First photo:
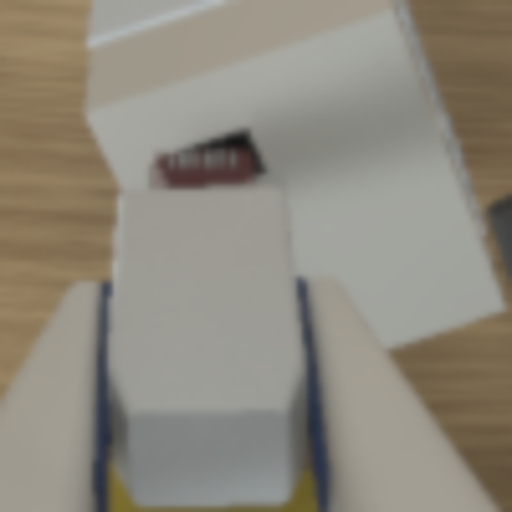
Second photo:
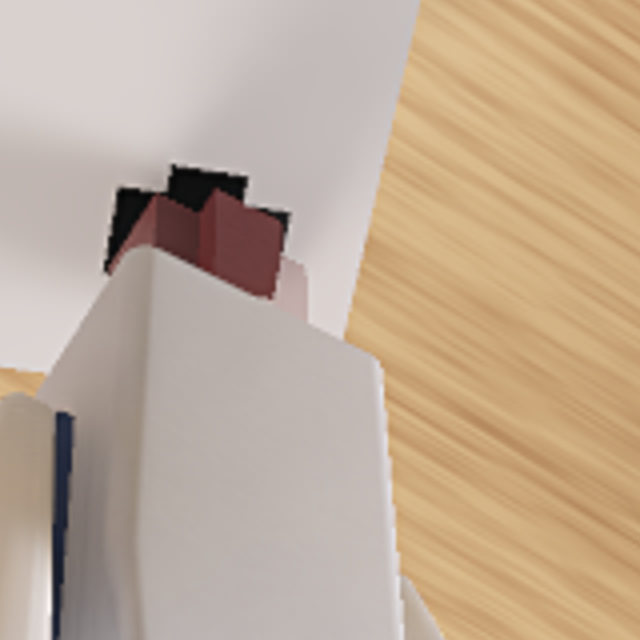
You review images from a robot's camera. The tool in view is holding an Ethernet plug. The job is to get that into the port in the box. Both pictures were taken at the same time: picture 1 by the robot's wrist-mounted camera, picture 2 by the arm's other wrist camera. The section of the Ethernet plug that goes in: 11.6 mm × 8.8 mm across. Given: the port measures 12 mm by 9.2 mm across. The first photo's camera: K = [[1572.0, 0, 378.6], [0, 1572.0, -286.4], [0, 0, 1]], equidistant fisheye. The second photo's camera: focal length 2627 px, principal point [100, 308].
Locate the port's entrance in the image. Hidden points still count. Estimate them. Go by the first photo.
[211, 165]
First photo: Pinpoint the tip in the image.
[202, 174]
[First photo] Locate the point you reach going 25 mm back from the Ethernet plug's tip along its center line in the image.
[205, 293]
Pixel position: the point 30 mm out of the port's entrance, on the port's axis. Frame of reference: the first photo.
[216, 315]
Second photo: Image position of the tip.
[208, 264]
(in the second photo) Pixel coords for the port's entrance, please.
[196, 243]
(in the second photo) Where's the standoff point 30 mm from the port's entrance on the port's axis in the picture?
[193, 484]
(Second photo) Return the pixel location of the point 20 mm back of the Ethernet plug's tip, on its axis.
[204, 427]
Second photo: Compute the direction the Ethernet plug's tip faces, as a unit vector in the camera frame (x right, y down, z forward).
[0.05, -0.52, 0.86]
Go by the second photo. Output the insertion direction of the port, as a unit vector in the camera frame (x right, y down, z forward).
[0.04, -0.49, 0.87]
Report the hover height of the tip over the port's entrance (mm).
2.0
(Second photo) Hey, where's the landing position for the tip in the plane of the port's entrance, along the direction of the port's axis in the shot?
[208, 250]
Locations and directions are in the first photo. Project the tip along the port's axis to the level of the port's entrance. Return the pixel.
[202, 165]
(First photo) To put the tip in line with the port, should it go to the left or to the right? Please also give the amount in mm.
1.0 mm right
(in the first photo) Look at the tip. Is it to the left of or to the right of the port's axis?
left
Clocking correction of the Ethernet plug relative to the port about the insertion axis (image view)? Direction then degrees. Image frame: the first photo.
CCW 20 deg
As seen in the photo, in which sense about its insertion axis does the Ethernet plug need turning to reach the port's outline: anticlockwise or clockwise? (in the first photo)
anticlockwise
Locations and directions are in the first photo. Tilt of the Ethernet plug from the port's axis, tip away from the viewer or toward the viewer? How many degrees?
2° away
